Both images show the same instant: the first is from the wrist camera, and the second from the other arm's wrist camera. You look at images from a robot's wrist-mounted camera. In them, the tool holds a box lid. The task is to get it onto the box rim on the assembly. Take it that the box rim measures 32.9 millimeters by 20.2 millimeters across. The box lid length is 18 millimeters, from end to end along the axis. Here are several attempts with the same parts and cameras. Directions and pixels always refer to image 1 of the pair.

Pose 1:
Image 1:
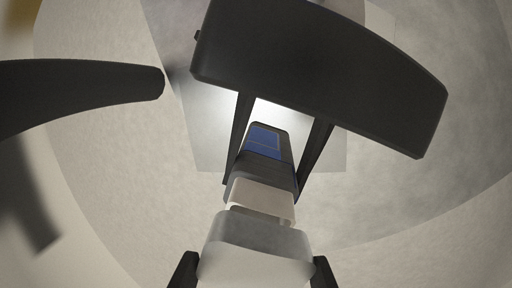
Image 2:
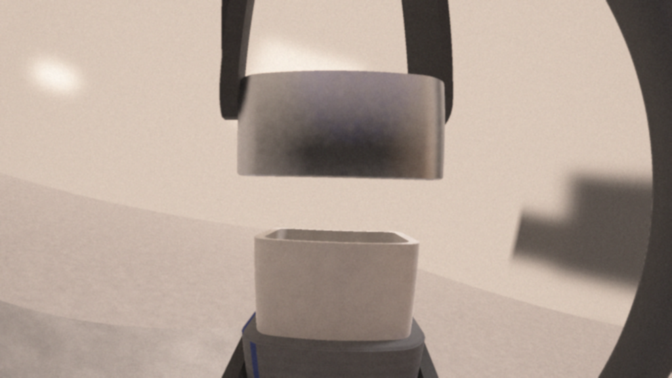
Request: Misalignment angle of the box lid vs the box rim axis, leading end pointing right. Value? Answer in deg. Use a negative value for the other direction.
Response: -3

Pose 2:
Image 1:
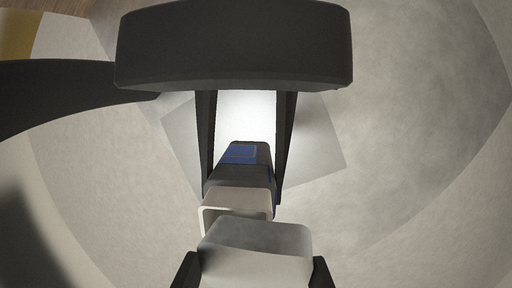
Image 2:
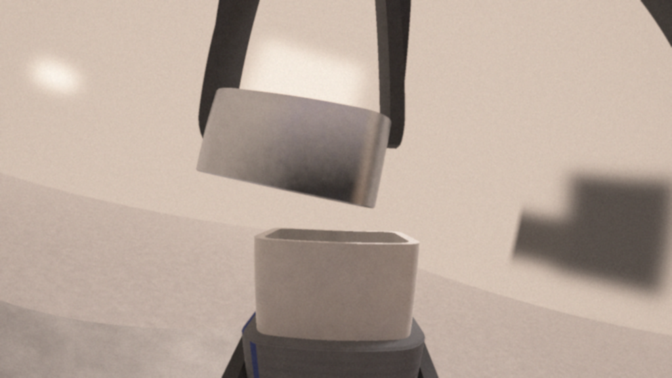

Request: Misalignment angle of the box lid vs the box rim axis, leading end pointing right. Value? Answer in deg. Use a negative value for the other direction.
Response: 10
